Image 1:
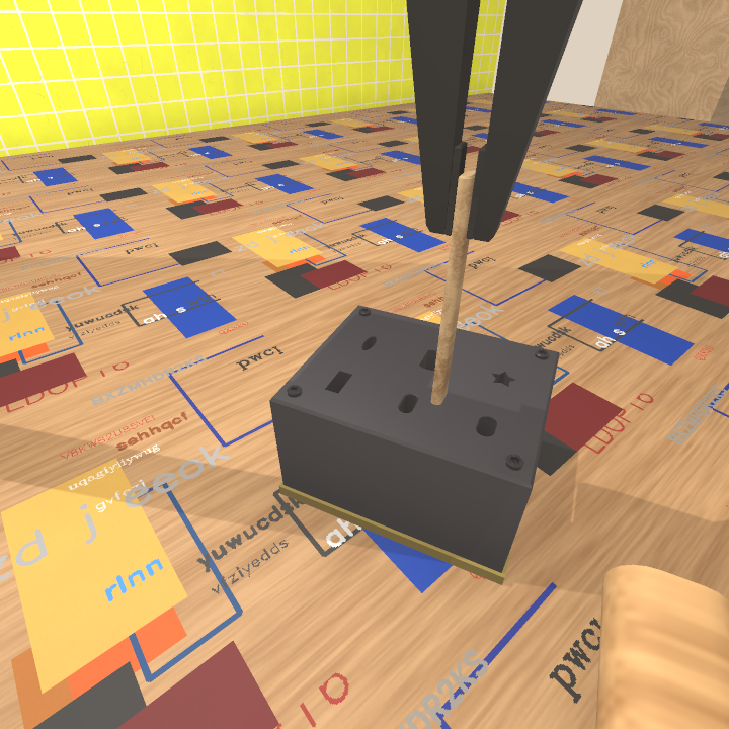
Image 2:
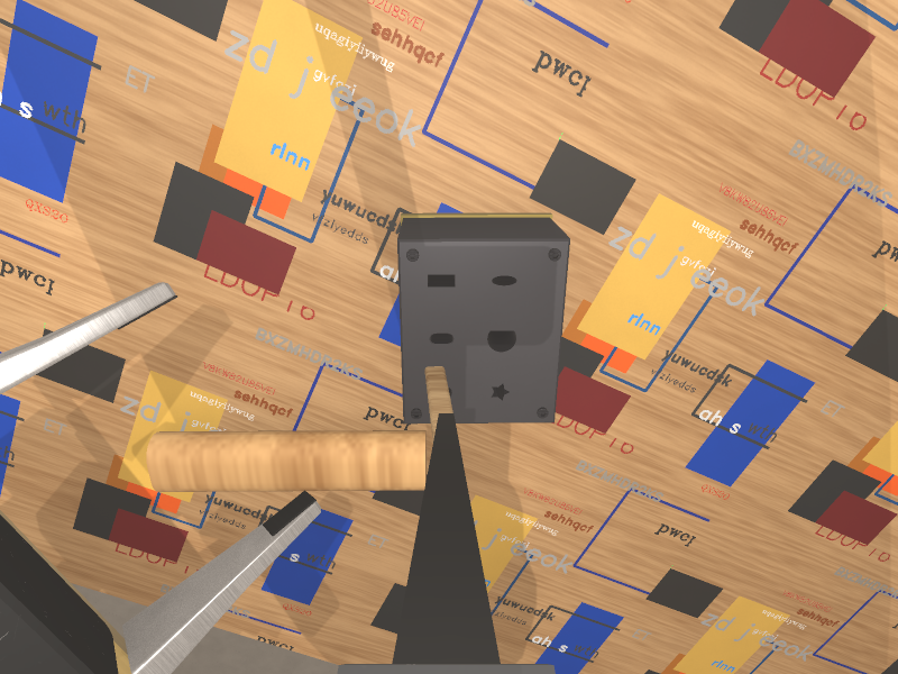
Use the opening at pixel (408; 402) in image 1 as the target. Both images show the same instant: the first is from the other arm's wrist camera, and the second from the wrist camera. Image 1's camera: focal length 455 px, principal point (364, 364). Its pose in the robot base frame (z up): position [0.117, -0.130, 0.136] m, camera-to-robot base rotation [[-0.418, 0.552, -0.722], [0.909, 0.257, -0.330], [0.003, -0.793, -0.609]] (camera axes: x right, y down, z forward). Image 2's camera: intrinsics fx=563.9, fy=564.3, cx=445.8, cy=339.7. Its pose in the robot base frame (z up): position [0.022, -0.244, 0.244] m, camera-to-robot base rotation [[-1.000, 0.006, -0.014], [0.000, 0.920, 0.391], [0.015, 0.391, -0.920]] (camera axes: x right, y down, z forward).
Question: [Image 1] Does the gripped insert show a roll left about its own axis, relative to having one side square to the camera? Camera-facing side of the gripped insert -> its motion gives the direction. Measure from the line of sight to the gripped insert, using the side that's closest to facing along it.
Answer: Yes
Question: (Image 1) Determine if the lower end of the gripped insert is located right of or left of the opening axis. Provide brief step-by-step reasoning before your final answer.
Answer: Tip at (438, 398), opening at (408, 402)
Gap along the axis ≈ 7.4 mm
Pushed straight in, it lands at (436, 417)
Its miss has a component of 29.0 px right
Scale that way ≈ 3.47 px/mm
Offset = 29.0 / 3.47 = 8.4 mm
=> Right
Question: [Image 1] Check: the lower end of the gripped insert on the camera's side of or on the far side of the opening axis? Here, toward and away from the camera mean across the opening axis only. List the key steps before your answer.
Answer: Image 1: tip at (438, 398), opening at (408, 402)
Image 2: tip at (434, 369), opening at (441, 339)
Let g be the gap along the axis, d the offset away from image 1's camera, and s the offset to the right in image 1
s ≈ 8.3 mm
In image 1 it looks 2.0 mm out along the axis: 0.74 g + 0.67 d - 0.03 s = 2.0
In image 2 it looks -2.8 mm across the axis (right is positive): 0.97 d + 0.24 s = -2.8
Solving: g = 7.5 mm, d = -4.9 mm
=> Camera's side
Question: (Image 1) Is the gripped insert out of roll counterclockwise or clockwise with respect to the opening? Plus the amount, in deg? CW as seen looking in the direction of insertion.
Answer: 0°
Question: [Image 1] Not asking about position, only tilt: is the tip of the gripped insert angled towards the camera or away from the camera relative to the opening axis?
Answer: Towards
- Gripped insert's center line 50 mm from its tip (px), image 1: (463, 213)
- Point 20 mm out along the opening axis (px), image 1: (413, 347)
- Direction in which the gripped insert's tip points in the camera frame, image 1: [-0.02, 0.83, 0.55]
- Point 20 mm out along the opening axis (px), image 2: (442, 361)
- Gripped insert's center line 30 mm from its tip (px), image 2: (440, 408)
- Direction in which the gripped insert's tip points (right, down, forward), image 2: [-0.08, -0.37, 0.92]
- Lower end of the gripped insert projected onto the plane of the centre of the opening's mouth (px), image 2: (434, 361)
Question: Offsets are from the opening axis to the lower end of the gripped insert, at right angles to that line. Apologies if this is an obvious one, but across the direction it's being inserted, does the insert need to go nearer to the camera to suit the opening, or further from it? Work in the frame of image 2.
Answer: nearer
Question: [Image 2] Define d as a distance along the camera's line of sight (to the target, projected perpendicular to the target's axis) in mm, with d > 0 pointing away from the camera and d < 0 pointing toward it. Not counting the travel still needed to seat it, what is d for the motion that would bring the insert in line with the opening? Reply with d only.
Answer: -9.3
